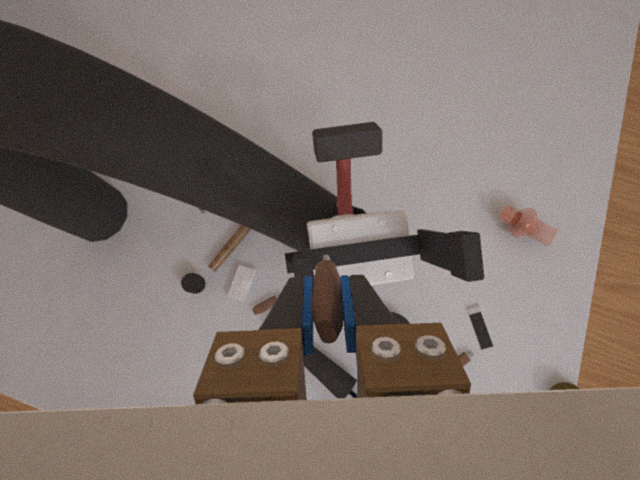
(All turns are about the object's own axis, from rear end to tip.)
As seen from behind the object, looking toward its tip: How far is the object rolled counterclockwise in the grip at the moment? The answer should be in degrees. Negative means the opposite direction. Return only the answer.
18

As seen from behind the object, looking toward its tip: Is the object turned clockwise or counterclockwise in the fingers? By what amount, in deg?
18° counterclockwise
